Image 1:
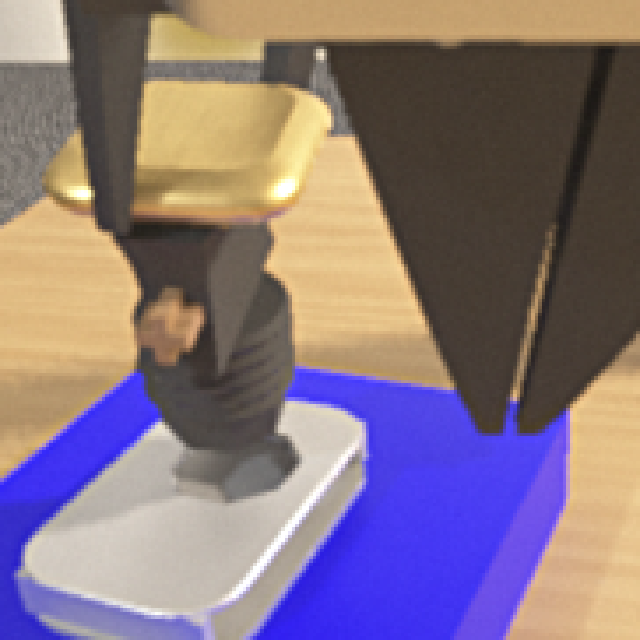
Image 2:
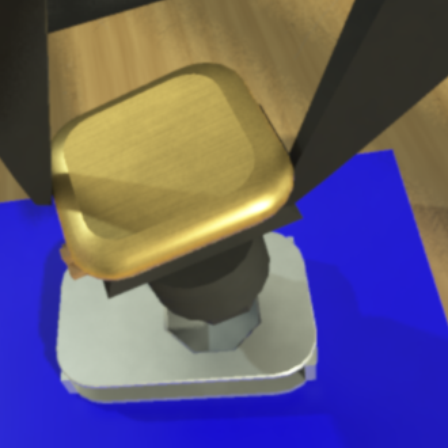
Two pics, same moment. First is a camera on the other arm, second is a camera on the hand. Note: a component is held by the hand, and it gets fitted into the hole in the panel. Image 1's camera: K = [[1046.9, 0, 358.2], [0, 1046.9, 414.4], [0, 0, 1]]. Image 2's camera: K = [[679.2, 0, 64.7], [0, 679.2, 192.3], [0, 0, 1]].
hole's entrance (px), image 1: (235, 463)
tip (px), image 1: (224, 414)
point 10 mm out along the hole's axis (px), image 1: (229, 428)
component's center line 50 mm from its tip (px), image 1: (203, 231)
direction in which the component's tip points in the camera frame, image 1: [0.01, 0.79, 0.62]
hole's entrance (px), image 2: (210, 308)
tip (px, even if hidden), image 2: (215, 281)
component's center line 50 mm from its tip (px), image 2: (177, 203)
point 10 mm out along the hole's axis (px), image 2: (206, 293)
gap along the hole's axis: 11 mm
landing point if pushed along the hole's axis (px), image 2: (220, 299)
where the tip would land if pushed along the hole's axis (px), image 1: (230, 454)
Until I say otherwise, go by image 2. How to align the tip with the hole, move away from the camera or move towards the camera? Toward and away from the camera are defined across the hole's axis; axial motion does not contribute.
towards
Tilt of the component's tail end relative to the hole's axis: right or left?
left
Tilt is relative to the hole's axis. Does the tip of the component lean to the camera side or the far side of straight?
It leans to the far side, by 5°.
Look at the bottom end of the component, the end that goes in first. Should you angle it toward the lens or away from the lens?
toward
